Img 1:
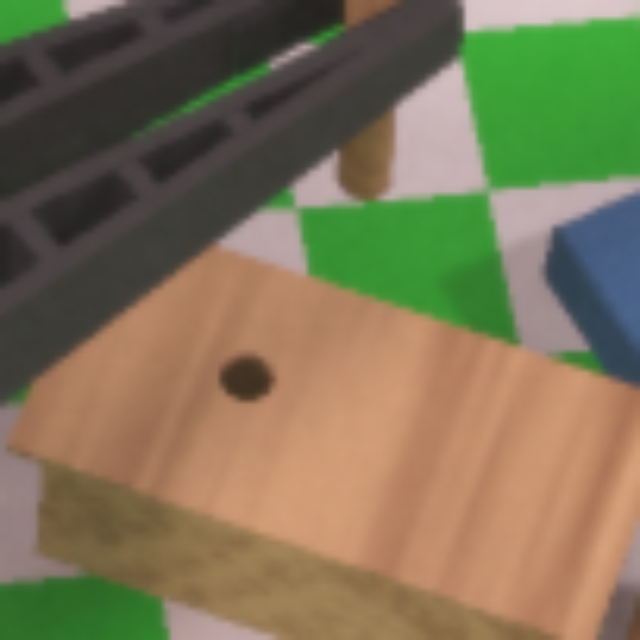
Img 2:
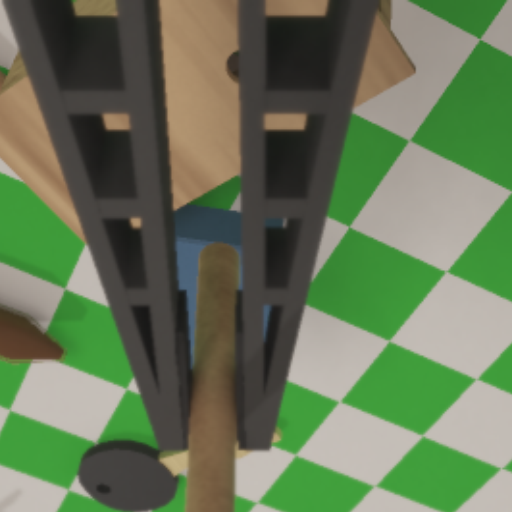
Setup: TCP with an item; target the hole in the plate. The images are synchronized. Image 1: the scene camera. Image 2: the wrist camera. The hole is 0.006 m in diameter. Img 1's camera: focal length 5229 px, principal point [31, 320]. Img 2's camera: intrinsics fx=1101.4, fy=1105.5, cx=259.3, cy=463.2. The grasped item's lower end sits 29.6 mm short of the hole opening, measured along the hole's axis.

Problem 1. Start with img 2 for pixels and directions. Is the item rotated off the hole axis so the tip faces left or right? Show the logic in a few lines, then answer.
Tip at [219, 255]
30 mm back along its center line: [213, 411]
If it were straight, that would be at [189, 410]
The difference has a component of 23.5 px right
At about 8.04 px/mm, that's 23.5 / 8.04 = 2.9 mm
Its tail end leans asin(2.9 / 30) = 6° that way, so its tip points left
Final answer: left
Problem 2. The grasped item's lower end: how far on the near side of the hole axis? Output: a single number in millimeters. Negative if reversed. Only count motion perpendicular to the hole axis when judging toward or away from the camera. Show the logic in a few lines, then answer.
Img 2: tip at [219, 255], hole at [245, 67]
Img 1: tip at [364, 183], hole at [247, 377]
Let g be the gap along the axis, d the offset away from img 2's camera, and s the offset to the right in img 2
s ≈ 1.5 mm
In img 2 it looks 25.2 mm out along the axis: 0.52 g + 0.86 d - 0.01 s = 25.2
In img 1 it looks 9.2 mm across the axis (right is positive): 0.86 d - 0.51 s = 9.2
Solving: g = 29.3 mm, d = 11.6 mm
Final answer: -11.6
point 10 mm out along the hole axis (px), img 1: [253, 328]
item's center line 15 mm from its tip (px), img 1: [369, 91]
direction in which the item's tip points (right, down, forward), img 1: [0.02, 0.59, 0.80]
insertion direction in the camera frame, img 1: [-0.04, 0.53, 0.85]
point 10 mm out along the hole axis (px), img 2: [238, 104]
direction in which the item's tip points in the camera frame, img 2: [0.00, -0.77, 0.64]
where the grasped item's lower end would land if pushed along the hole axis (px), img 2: [242, 134]
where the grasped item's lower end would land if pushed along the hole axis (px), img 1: [339, 333]
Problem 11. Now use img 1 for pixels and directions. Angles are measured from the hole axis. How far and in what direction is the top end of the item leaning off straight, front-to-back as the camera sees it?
4° away from the camera
